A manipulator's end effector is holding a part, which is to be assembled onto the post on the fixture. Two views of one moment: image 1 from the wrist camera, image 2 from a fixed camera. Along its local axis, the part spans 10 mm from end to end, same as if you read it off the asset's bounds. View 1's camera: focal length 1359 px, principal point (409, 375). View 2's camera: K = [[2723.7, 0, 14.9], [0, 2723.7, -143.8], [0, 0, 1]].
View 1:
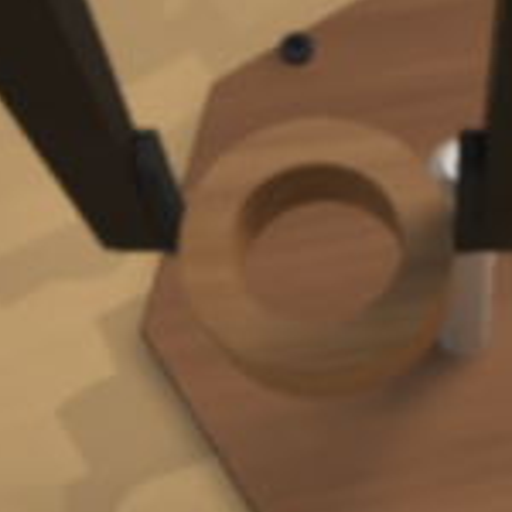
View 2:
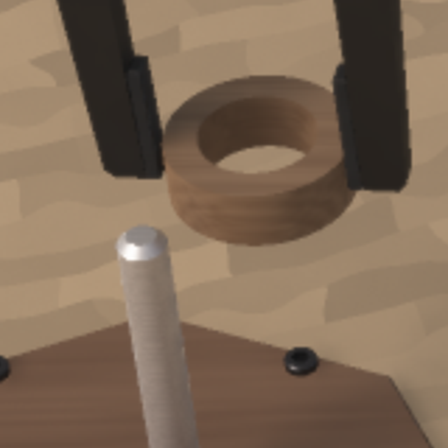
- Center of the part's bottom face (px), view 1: (324, 276)
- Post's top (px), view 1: (464, 162)
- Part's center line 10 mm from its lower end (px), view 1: (316, 242)
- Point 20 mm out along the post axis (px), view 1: (464, 76)
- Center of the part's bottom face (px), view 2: (263, 184)
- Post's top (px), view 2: (140, 235)
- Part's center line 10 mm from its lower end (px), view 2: (257, 135)
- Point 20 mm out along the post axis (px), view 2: (124, 136)
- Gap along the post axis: 0.1 mm
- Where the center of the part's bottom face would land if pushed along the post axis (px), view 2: (263, 184)
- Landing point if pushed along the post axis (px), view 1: (324, 276)
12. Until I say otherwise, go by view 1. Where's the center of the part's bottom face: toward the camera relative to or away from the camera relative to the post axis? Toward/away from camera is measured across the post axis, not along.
Toward
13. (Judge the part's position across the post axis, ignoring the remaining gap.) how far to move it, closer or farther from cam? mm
farther, 12.8 mm
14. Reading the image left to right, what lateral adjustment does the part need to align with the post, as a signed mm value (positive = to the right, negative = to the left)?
+17.9 mm
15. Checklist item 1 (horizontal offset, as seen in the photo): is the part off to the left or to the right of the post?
Left
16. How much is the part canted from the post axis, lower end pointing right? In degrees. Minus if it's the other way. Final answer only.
0
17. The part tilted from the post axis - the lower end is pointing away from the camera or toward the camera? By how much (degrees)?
0°
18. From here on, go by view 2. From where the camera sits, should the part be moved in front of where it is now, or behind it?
in front
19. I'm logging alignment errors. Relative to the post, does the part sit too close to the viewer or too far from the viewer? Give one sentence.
It sits too far from the viewer.
